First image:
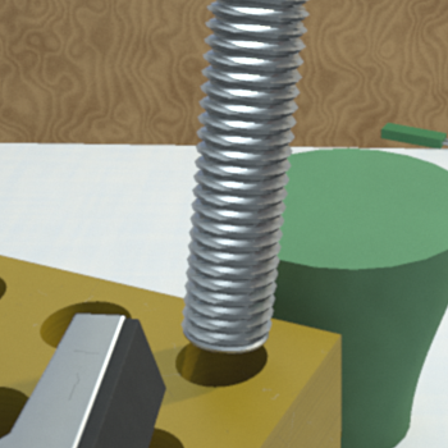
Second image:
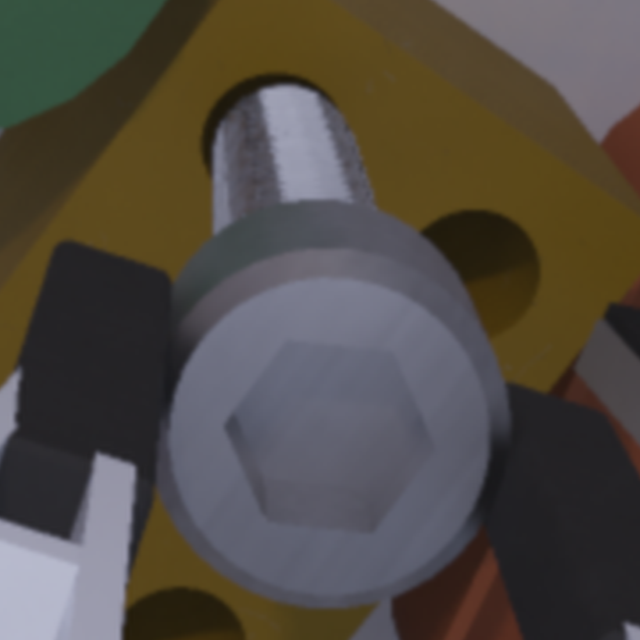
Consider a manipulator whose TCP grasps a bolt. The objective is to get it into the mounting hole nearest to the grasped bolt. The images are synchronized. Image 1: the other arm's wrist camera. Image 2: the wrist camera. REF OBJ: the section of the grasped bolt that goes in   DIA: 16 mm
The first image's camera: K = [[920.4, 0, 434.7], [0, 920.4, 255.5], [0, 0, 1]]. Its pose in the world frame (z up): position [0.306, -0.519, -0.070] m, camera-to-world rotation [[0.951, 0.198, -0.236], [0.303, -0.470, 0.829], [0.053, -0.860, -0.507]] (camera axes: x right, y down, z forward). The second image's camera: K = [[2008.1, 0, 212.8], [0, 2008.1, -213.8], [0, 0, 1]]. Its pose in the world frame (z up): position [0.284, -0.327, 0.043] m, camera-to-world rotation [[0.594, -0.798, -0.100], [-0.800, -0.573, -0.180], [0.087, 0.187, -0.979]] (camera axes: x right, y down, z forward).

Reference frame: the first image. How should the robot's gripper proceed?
Swing the bolt's rear end 9° left and 6° closer to the camera, pivoting on its tip. Move the bolt 1.1 mm left. Then push it straight in.
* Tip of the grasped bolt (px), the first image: (226, 333)
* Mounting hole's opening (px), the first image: (221, 358)
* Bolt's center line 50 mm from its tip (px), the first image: (253, 62)
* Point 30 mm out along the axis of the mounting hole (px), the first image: (210, 216)
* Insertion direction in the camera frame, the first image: [-0.05, 0.86, 0.51]
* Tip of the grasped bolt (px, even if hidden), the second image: (284, 152)
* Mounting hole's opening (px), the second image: (273, 142)
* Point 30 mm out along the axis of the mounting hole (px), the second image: (308, 249)
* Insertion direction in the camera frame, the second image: [-0.09, -0.19, 0.98]
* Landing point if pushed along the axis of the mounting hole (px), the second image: (278, 133)
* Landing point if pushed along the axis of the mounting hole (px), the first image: (228, 359)
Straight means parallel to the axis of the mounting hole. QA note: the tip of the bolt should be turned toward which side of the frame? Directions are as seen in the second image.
Left
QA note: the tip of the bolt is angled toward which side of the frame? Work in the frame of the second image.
Right
